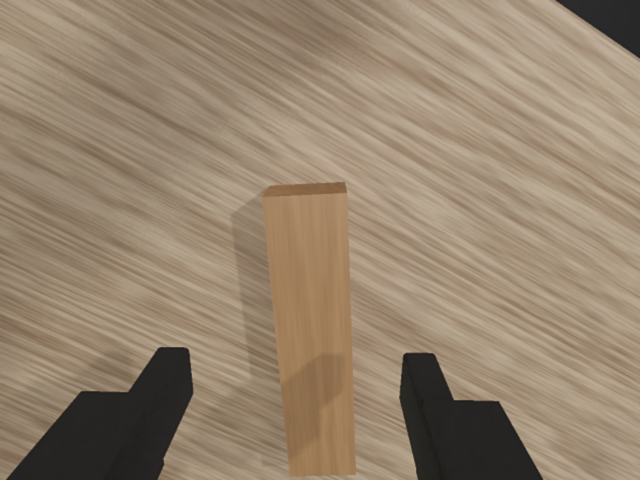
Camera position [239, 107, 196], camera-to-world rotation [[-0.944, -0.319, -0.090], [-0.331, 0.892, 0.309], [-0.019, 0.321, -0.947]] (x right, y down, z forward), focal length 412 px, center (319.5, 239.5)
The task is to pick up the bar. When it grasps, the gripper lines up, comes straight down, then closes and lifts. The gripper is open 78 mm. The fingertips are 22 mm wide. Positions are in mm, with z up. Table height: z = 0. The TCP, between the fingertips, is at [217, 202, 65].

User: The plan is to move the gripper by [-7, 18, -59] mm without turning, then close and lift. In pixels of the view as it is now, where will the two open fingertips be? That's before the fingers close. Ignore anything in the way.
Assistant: [233, 330] and [381, 334]

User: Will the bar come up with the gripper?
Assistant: Yes
